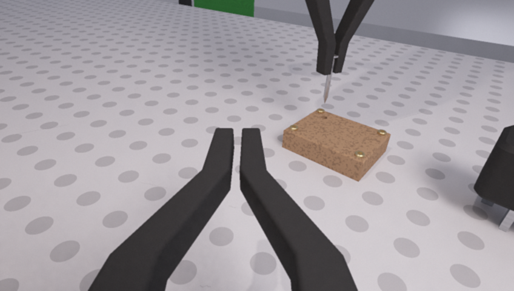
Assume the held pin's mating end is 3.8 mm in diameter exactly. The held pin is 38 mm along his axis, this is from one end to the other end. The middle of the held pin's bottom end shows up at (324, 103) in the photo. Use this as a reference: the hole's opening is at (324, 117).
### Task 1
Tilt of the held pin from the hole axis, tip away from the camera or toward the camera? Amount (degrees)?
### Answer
0°
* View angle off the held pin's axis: 67°
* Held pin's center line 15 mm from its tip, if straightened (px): (327, 85)
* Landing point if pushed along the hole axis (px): (322, 117)
